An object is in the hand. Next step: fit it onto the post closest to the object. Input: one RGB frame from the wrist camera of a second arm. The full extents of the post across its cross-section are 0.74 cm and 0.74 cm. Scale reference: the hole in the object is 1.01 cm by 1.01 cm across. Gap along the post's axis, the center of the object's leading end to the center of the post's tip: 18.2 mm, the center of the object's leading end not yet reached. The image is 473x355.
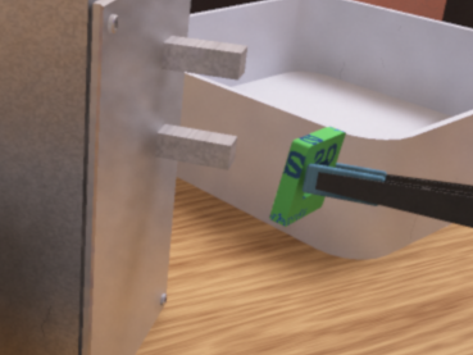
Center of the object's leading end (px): [299, 171]
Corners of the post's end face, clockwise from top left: [237, 136], [234, 160], [228, 170], [230, 145]
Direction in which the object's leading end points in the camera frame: [-0.74, -0.39, 0.55]
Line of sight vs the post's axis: 80 degrees
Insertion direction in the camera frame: [-0.91, -0.19, 0.36]
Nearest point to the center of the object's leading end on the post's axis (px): [299, 165]
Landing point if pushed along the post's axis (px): [234, 159]
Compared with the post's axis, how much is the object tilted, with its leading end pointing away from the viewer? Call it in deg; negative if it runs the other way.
+14
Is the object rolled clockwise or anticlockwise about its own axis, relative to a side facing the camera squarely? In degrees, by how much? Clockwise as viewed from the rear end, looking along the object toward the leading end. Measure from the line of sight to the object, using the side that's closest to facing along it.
Anticlockwise, 21 degrees
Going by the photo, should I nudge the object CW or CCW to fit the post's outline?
Nudge it 6° CCW.
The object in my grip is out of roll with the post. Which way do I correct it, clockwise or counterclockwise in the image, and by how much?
Counterclockwise, by 6°.
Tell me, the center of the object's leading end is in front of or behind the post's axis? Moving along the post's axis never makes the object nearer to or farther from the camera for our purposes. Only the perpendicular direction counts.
Behind
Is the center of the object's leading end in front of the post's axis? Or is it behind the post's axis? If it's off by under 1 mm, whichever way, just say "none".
Behind
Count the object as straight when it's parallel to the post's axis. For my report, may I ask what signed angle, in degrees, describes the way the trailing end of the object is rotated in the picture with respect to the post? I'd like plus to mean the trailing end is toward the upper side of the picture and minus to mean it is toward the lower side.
-12°
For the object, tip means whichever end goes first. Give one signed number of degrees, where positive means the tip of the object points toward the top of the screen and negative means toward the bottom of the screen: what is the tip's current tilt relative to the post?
12
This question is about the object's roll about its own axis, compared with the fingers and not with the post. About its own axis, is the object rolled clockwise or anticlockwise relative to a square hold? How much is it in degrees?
Anticlockwise, 16 degrees
